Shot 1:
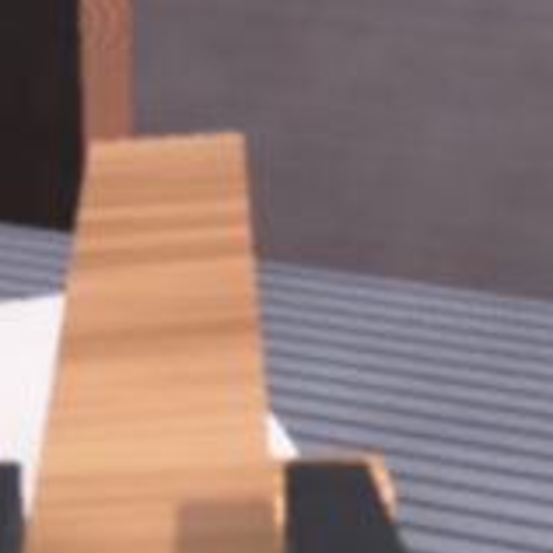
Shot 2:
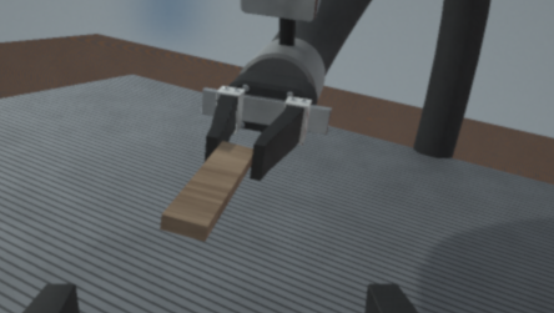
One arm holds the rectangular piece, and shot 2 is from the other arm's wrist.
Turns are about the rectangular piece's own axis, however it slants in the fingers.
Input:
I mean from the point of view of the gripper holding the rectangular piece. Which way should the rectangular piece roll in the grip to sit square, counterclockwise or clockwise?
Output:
clockwise
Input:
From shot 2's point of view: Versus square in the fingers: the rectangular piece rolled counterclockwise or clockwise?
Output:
clockwise
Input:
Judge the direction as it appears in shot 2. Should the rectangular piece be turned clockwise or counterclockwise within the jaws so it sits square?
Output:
counterclockwise
